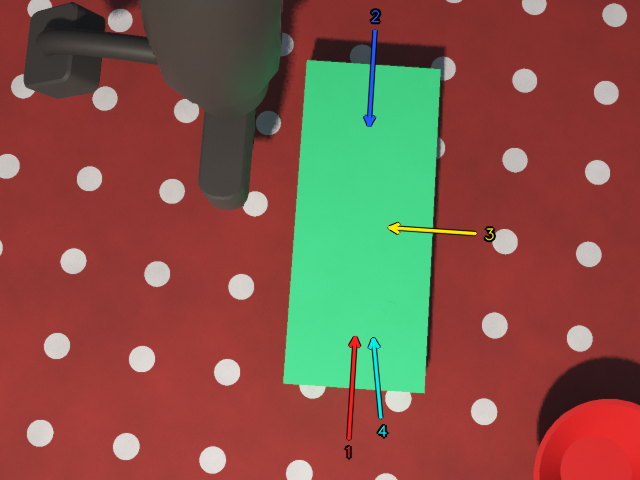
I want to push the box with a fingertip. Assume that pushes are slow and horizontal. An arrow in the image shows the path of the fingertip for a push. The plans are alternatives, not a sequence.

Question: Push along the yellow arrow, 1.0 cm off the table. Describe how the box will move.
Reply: It slides along with almost no turn.

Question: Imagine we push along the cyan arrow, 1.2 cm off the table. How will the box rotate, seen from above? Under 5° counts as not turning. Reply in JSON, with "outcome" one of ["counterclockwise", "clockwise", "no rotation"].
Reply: {"outcome": "no rotation"}

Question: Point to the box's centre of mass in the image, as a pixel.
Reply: (362, 225)
